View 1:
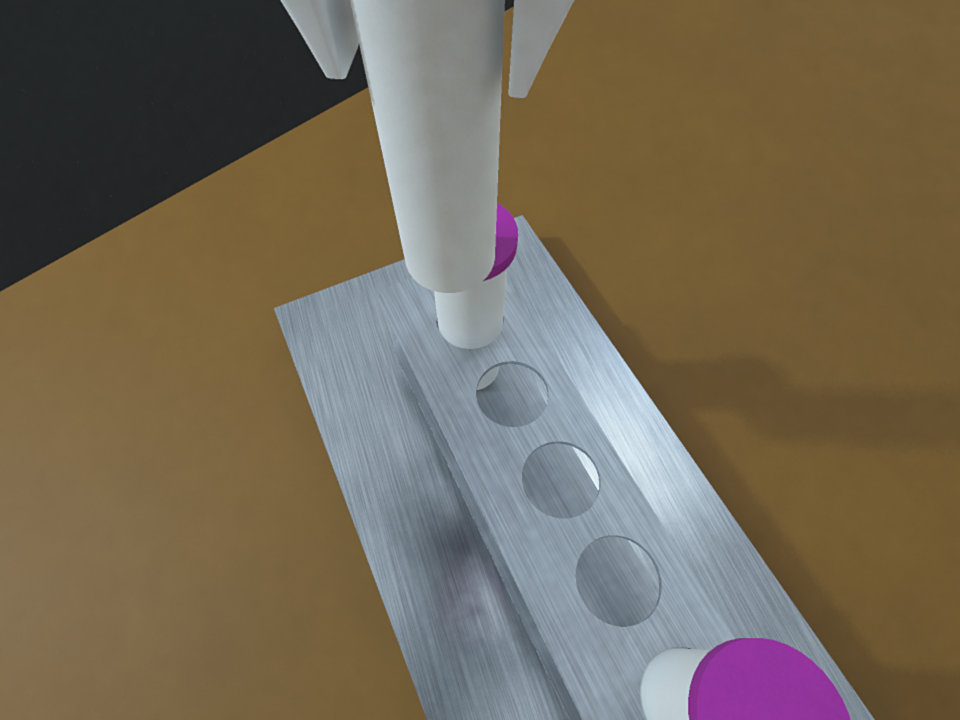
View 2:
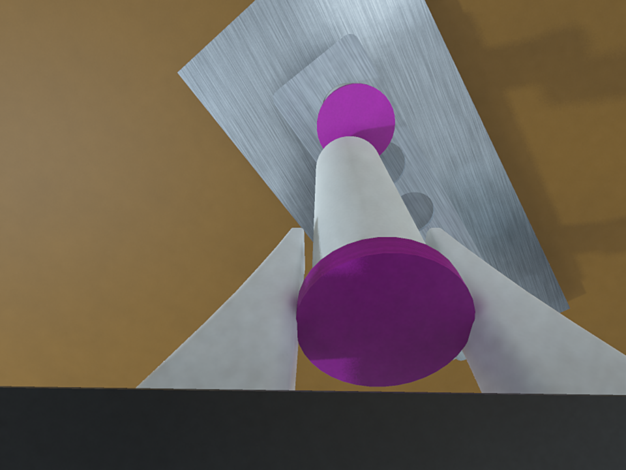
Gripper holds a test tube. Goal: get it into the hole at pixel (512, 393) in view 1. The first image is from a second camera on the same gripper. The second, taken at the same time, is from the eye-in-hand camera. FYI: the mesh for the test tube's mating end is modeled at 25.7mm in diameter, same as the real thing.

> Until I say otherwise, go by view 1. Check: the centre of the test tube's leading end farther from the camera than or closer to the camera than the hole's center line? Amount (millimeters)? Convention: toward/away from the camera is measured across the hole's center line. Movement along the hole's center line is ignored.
16.8 mm farther
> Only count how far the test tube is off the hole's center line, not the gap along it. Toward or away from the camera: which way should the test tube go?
Toward the camera
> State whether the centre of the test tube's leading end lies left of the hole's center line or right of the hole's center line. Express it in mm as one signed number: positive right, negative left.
-21.2
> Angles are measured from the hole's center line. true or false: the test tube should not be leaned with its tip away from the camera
true
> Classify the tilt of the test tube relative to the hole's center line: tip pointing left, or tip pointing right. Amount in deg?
0 degrees
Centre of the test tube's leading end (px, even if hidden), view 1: (450, 257)
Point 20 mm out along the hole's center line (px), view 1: (515, 368)
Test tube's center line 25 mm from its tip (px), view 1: (444, 194)
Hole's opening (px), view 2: (381, 165)
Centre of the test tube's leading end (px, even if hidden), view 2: (348, 168)
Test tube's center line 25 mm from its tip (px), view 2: (353, 191)
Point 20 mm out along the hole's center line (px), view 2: (387, 175)
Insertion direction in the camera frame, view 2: [0.02, -0.46, 0.89]
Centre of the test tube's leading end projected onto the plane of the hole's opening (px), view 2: (340, 140)
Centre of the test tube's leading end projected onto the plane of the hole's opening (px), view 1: (456, 351)
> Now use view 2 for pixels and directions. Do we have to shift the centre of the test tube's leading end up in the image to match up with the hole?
No
